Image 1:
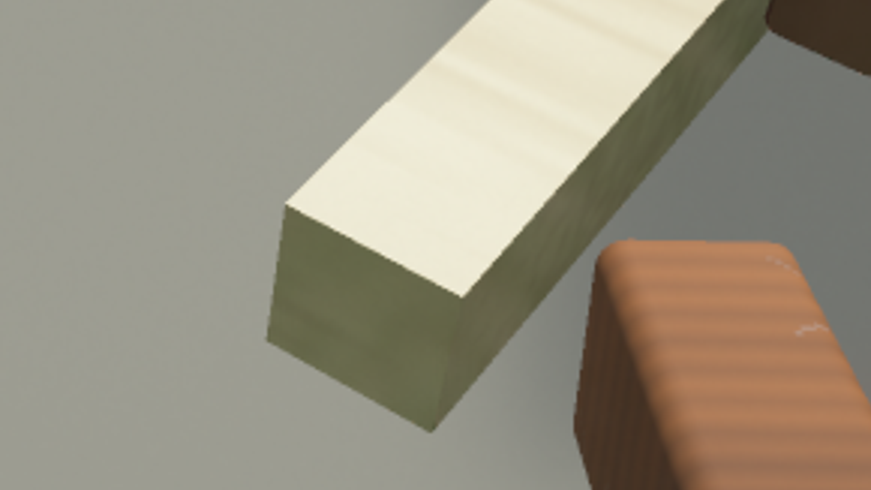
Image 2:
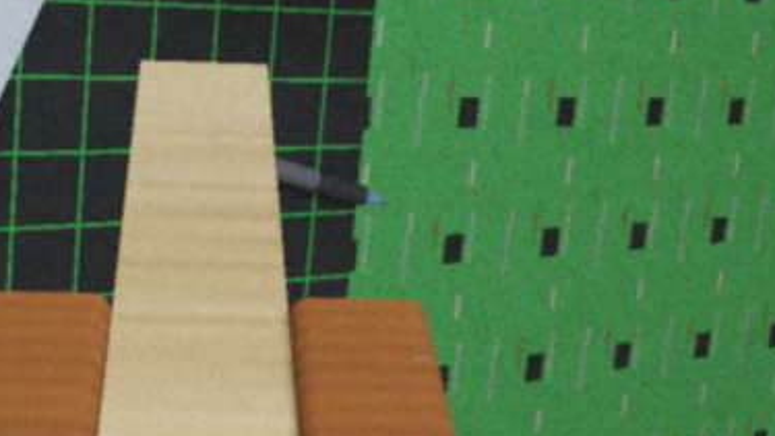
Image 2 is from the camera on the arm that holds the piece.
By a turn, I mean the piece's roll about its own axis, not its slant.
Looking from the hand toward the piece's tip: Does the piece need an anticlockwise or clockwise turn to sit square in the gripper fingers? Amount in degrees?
anticlockwise, 0.8°
